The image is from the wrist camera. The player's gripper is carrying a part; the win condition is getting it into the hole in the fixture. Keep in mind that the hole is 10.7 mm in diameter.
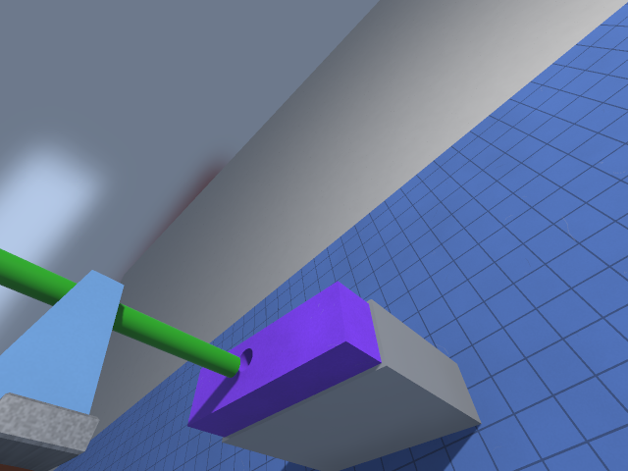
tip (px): (233, 367)
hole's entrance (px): (245, 359)
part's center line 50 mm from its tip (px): (127, 321)
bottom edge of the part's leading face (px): (228, 377)
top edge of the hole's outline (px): (250, 348)
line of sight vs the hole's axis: 60 degrees
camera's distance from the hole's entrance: 16.3 cm
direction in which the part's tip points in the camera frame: [0.66, 0.55, 0.51]
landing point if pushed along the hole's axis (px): (239, 369)
